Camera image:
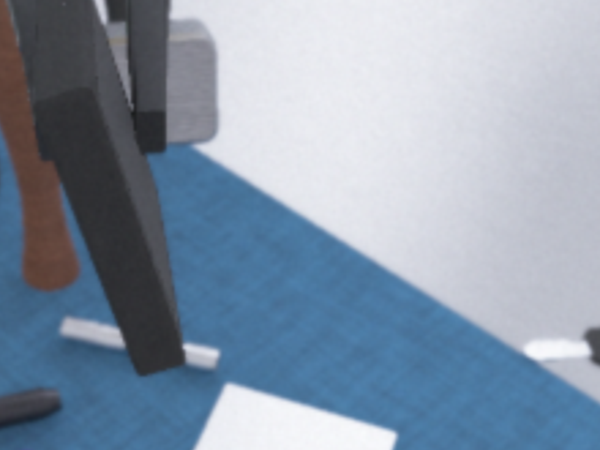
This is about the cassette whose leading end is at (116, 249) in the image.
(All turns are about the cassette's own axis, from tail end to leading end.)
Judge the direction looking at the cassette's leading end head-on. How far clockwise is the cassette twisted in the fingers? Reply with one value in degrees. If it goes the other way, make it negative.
-14.2

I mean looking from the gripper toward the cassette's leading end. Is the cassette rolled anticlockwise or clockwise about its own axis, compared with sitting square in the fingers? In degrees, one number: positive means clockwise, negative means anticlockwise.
14.2
